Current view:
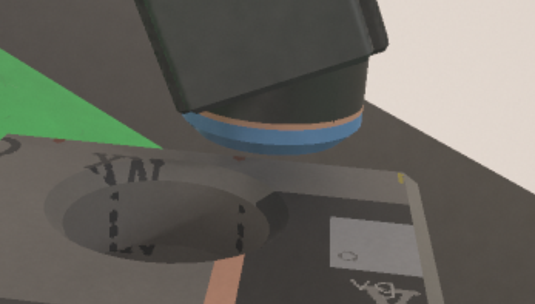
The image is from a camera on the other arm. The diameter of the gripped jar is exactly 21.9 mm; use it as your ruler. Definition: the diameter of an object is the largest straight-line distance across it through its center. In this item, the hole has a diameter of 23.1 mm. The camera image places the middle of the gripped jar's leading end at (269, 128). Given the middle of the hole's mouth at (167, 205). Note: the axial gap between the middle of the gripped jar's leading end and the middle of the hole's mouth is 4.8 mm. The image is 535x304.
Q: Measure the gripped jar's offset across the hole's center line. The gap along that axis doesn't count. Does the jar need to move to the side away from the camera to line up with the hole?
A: No
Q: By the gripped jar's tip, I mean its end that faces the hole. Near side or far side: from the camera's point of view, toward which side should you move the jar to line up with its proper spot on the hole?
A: Near side
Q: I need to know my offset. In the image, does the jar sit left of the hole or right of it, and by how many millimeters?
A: Right of it, 11.3 mm
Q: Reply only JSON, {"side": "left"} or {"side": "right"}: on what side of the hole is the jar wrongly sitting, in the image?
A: {"side": "right"}
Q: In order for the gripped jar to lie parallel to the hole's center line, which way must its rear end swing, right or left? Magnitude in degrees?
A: Right, 0.4 degrees
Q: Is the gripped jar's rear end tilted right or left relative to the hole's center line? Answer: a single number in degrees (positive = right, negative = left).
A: -0.4
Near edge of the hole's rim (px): (157, 253)
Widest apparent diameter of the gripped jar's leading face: 146 px
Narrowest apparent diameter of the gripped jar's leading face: 48 px
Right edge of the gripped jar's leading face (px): (342, 133)
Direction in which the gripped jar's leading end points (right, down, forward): [-0.04, 0.93, 0.37]
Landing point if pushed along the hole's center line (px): (266, 164)
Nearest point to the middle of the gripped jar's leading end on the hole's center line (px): (168, 165)
